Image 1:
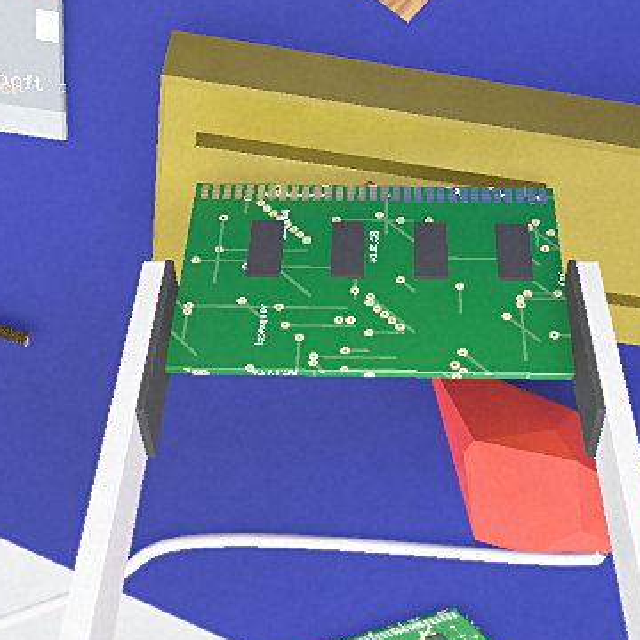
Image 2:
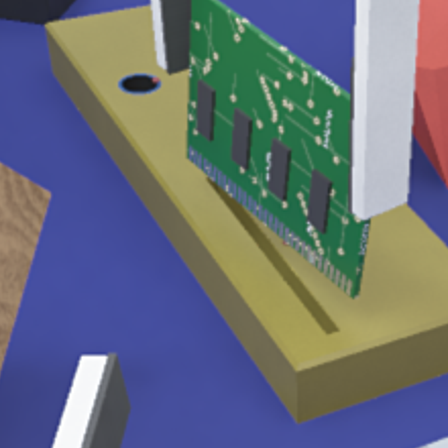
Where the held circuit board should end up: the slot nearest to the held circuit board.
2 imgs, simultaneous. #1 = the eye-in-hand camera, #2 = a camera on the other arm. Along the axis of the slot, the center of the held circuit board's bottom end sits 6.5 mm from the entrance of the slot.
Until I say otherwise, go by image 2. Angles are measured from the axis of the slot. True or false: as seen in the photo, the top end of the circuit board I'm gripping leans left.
False
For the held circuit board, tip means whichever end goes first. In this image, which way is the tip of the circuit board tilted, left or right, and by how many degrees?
Left, 6.1 degrees
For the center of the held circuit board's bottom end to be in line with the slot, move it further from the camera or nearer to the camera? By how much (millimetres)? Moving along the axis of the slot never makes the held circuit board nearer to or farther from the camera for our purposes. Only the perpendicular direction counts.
0.0 mm
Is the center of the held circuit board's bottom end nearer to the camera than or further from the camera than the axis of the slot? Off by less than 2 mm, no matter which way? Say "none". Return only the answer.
none
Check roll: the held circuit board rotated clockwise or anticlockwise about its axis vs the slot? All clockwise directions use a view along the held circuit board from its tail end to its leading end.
Anticlockwise
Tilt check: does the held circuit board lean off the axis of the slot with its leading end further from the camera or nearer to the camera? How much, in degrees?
2.7 degrees nearer
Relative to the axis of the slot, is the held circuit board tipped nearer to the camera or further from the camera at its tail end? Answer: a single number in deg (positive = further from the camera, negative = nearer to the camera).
2.7
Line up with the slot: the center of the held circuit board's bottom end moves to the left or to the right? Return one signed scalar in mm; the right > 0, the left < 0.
0.0
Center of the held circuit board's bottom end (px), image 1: (374, 188)
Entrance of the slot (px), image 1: (374, 166)
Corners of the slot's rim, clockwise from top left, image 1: (196, 132), (547, 184), (542, 197), (195, 146)
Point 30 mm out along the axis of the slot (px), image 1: (374, 277)
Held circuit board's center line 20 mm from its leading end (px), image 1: (372, 272)
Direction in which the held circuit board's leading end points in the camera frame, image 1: [0.02, -0.79, 0.61]
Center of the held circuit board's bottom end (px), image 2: (267, 224)
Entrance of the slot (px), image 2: (268, 248)
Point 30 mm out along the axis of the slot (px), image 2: (263, 129)
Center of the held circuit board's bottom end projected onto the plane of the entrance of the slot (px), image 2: (268, 248)
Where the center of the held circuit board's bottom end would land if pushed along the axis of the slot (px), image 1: (374, 166)
